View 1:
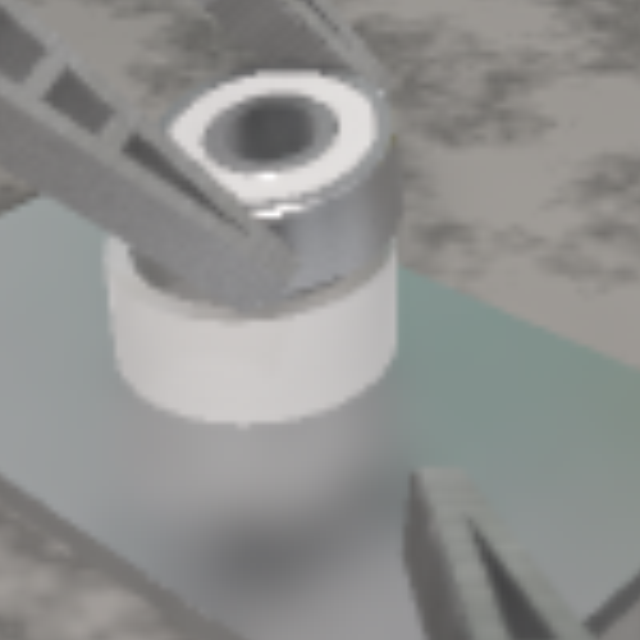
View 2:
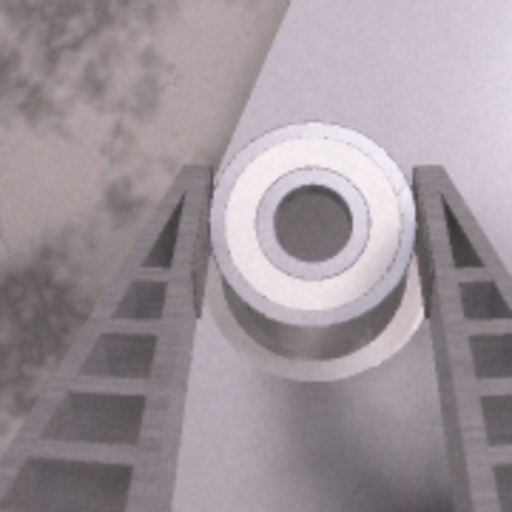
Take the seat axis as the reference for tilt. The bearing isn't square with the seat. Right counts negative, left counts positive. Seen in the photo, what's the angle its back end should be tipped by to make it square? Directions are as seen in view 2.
10°
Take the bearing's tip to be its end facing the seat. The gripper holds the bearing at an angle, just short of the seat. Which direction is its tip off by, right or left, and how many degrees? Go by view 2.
Left, 10 degrees
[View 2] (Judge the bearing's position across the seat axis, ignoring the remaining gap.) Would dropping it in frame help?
Yes
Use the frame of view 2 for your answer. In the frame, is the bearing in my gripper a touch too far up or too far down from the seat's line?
up
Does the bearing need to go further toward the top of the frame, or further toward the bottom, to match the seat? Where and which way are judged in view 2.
Further toward the bottom
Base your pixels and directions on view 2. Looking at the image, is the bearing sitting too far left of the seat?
No
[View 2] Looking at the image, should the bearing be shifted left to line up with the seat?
Yes
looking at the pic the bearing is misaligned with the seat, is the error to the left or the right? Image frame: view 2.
to the right
